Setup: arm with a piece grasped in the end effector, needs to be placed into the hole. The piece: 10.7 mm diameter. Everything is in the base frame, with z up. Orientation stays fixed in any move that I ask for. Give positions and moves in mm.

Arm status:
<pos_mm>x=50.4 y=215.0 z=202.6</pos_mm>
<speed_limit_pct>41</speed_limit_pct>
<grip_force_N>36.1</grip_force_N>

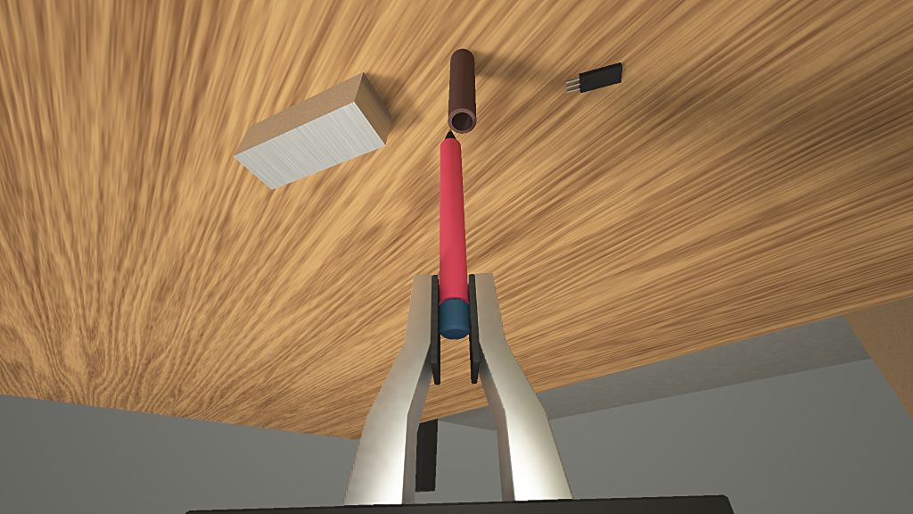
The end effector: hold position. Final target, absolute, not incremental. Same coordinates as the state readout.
x=50.4 y=215.0 z=202.6
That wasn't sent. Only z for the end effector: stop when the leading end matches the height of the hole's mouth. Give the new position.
x=50.4 y=215.0 z=196.0
